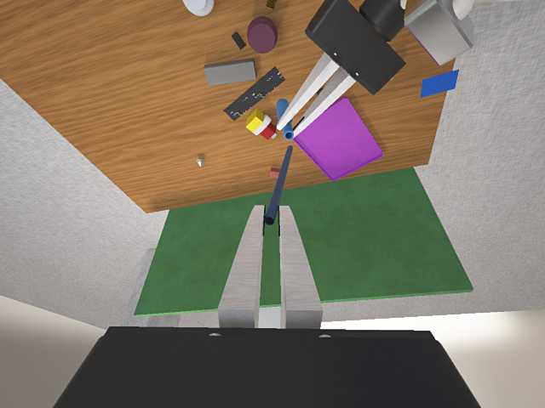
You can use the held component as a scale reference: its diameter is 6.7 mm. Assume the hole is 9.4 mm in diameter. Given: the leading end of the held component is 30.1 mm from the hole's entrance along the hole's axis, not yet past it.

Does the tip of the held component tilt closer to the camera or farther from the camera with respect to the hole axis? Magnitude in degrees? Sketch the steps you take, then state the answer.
Tip at [290, 148]
50 mm back along its center line: [286, 161]
If it were straight, that would be at [295, 173]
The difference has a component of 11.5 px closer to the camera
At about 0.78 px/mm, that's 11.5 / 0.78 = 14.7 mm
Its back end leans asin(14.7 / 50) = 17° that way, so its tip points farther from the camera
Answer: farther, 17°
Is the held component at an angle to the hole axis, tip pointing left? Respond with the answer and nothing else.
no
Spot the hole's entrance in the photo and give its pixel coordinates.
[288, 135]
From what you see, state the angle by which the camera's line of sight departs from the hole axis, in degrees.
30°
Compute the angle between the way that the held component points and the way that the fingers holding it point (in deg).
8°
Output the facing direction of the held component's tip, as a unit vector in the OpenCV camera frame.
[0.14, -0.47, 0.87]
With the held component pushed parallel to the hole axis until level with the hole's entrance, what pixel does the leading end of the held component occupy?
[287, 135]
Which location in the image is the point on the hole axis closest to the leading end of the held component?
[291, 148]
